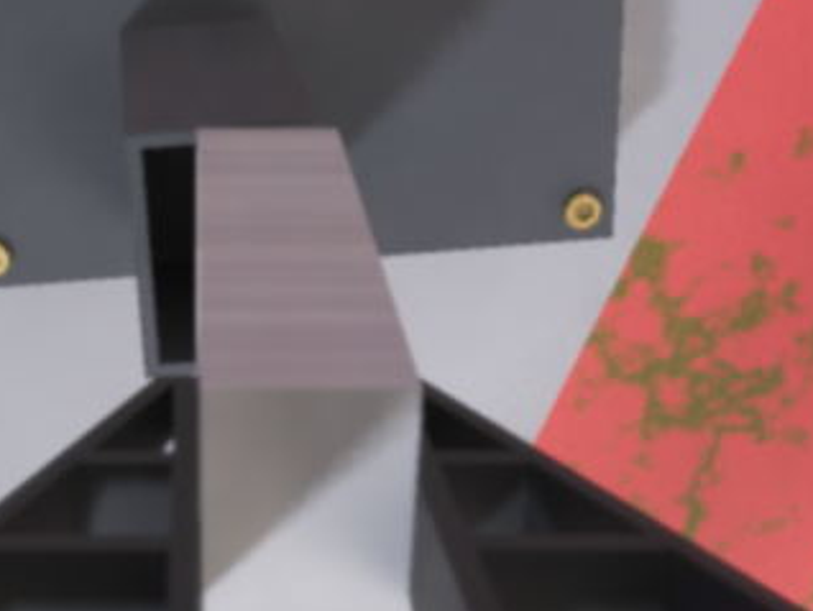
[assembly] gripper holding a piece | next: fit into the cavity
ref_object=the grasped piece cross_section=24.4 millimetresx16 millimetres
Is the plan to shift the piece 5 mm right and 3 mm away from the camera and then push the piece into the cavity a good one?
Not yet. That move goes the wrong way. Swing the piece's rear end 3 degrees right, pivoting on its tip. Roll it 4 degrees counterclockwise, as seen from its rear end. Move the piece 5 mm left and 3 mm away from the camera. Then push it straight in.
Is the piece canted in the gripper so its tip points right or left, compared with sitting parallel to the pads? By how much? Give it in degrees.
0 degrees
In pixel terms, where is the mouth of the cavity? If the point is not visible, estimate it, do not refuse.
[229, 253]
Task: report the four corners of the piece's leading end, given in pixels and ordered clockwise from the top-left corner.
[197, 129], [337, 129], [329, 329], [196, 329]
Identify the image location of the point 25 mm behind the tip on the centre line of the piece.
[275, 305]
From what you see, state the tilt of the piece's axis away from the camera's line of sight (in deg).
18
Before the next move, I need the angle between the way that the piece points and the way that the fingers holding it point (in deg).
1
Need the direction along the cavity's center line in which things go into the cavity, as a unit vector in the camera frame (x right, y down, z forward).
[-0.05, -0.43, 0.90]
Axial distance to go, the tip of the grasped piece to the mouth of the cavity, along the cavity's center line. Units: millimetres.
4 mm
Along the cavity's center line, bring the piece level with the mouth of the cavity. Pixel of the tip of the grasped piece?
[261, 221]
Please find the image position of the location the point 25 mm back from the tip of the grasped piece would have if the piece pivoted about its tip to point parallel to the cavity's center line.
[286, 307]
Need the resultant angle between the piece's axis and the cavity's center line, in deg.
3
